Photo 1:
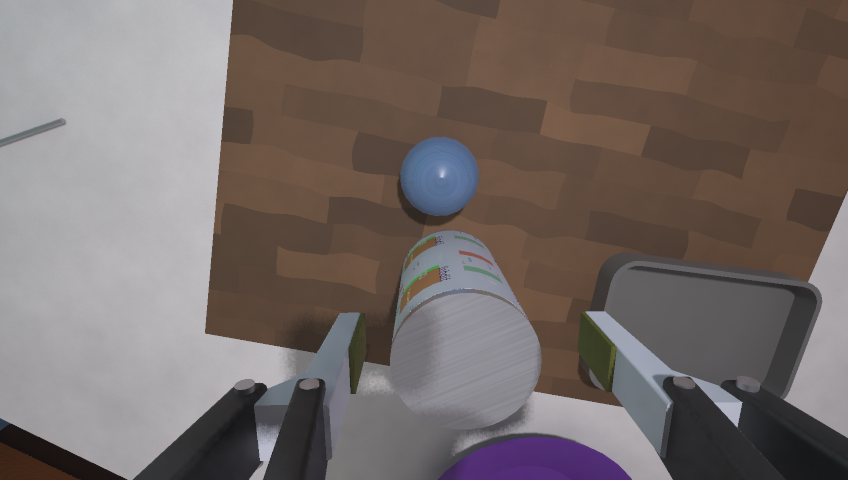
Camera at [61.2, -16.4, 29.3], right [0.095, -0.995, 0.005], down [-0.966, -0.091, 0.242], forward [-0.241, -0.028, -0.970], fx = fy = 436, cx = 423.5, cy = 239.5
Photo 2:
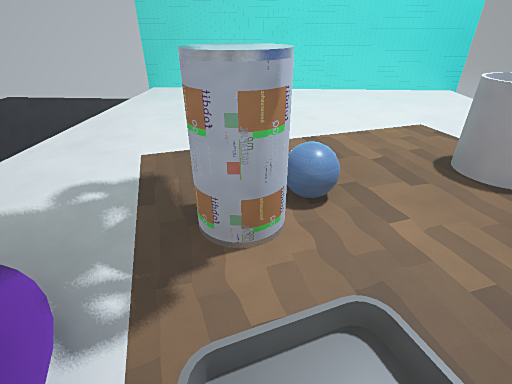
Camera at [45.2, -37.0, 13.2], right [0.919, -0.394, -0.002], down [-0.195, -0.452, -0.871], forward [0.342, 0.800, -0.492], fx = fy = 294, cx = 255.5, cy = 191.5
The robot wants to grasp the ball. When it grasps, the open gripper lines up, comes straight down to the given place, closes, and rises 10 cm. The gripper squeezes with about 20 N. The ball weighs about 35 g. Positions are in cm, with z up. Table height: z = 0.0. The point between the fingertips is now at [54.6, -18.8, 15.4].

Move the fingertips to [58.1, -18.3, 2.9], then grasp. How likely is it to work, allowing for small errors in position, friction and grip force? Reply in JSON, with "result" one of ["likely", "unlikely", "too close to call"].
{"result": "likely"}
